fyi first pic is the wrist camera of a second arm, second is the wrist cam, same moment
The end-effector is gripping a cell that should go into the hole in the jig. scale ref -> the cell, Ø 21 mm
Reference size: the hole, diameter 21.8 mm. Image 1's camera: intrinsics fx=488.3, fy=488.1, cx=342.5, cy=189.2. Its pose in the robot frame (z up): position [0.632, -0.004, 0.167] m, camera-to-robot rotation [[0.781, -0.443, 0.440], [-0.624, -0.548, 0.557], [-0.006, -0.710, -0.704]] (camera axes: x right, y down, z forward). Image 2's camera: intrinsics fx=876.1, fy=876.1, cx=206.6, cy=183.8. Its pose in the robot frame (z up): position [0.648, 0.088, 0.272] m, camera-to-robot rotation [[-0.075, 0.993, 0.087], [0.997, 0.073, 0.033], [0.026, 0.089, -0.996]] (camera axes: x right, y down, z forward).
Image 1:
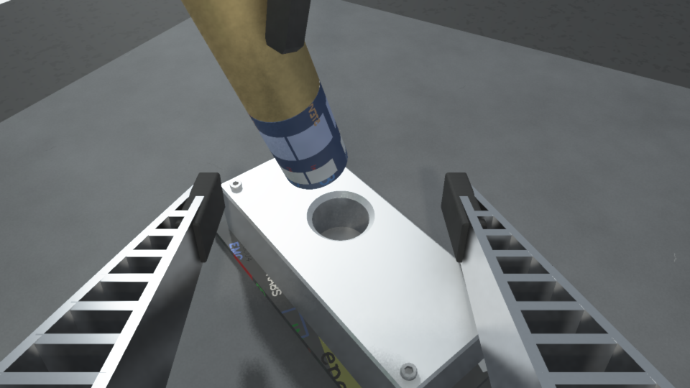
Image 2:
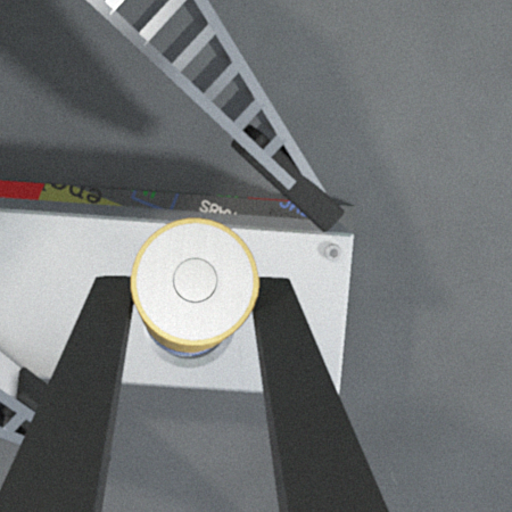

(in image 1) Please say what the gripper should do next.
Tilt the cell's back end 13.9 degrees right and 10.8 degrees to the far side, pivoting on its leading end. Shift the cell 7.9 mm right and 8.0 mm to the far side. Then slide it straight in.
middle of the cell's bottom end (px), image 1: (315, 162)
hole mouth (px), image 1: (340, 214)
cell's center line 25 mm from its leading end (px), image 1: (290, 109)
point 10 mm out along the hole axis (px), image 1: (340, 196)
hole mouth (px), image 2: (189, 323)
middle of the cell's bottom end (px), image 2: (186, 312)
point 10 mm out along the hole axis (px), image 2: (189, 332)
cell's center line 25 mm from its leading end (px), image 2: (188, 303)
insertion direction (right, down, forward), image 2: [-0.03, -0.09, 1.00]
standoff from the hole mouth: 33.7 mm
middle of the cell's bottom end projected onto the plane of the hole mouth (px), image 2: (186, 283)
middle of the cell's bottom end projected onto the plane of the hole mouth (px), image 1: (319, 231)
